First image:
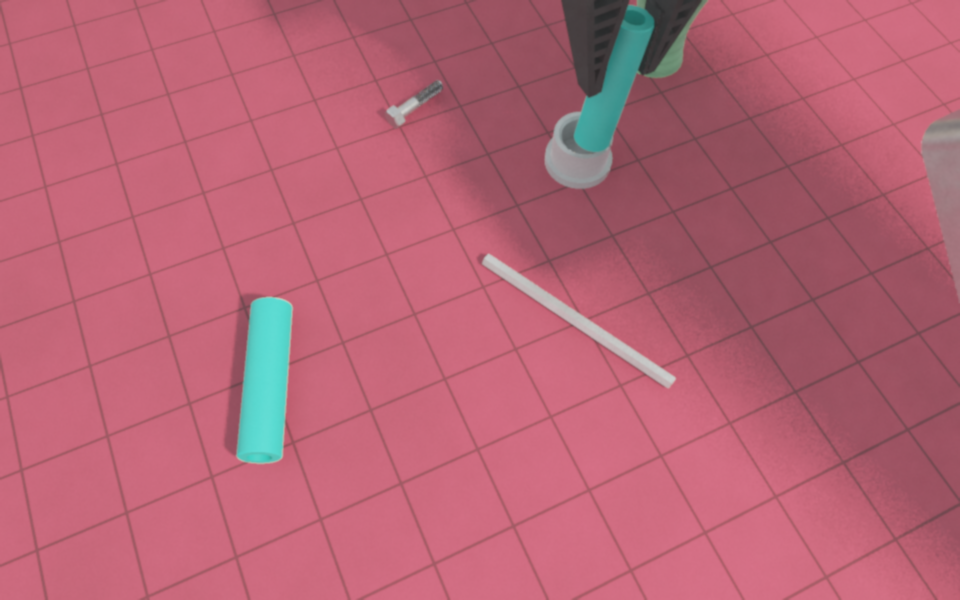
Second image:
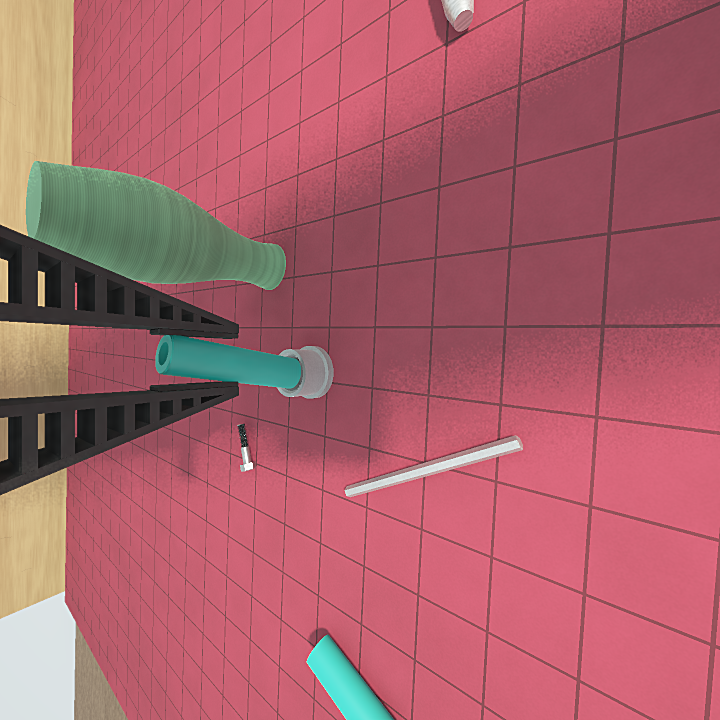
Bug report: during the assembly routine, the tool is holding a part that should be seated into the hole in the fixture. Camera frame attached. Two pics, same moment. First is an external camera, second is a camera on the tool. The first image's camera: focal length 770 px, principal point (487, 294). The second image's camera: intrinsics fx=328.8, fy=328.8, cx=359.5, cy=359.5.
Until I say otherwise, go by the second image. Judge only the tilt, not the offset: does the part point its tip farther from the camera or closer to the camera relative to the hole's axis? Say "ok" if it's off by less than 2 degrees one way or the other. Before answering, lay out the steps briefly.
If it were straight, the part would be seen about 49° from end-on
It's seen about 52° from end-on
Its tail end leans 52 - 49 = 3° farther from the camera, so its tip points closer to the camera
Final answer: Closer
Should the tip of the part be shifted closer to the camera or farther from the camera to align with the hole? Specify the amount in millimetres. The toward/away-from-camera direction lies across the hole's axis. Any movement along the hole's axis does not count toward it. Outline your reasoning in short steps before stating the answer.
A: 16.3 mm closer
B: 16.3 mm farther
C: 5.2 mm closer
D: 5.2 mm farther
The second image: tip at (291, 373), hole at (288, 373)
The first image: tip at (592, 138), hole at (583, 134)
Let g be the gap along the axis, d the offset away from the second image's camera, and s the offset downward in the second image
s ≈ 0.1 mm
In the second image it looks -1.0 mm out along the axis: 0.75 g + 0.66 d = -1.0
In the first image it looks 3.5 mm across the axis (right is positive): -0.69 d - 0.72 s = 3.5
Solving: g = 3.2 mm, d = -5.2 mm
Final answer: D
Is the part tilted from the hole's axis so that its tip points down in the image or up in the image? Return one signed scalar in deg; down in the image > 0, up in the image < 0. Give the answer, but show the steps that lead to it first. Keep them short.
Tip at (291, 373)
50 mm back along its center line: (175, 355)
If it were straight, that would be at (177, 378)
The difference has a component of 22.9 px up in the image
At about 2.94 px/mm, that's 22.9 / 2.94 = 7.8 mm
Its tail end leans asin(7.8 / 50) = 9° that way, so its tip points down in the image
Final answer: 9
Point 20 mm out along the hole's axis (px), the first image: (591, 99)
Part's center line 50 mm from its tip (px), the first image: (630, 27)
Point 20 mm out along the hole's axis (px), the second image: (252, 374)
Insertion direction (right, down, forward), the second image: [0.60, 0.00, 0.80]
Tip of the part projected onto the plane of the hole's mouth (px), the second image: (296, 373)
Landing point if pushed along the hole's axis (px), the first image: (590, 144)
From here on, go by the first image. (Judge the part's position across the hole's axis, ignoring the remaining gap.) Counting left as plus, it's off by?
-3.5 mm
